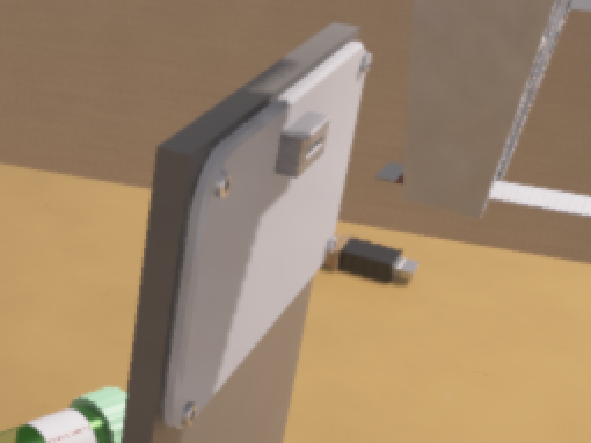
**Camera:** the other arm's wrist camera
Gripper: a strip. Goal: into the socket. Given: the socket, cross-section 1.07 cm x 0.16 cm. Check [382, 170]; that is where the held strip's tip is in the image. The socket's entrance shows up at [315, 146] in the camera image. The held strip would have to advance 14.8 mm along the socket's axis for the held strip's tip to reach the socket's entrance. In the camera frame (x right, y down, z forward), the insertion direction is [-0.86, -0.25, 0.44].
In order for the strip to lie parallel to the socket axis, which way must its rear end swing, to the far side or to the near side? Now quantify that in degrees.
3° to the far side
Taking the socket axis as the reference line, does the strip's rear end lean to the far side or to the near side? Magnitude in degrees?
3° to the near side
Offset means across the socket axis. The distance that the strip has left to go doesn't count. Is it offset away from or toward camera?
Toward
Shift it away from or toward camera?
Away
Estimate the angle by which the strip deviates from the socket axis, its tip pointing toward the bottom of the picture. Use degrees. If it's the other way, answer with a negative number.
4
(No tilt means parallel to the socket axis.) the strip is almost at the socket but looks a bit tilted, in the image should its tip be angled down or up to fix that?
its tip should be angled up.
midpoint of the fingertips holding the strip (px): [449, 197]
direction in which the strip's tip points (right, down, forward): [-0.85, -0.19, 0.50]
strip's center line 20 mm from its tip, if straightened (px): [487, 195]
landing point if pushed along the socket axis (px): [308, 152]
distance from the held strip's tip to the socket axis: 0.0043 m
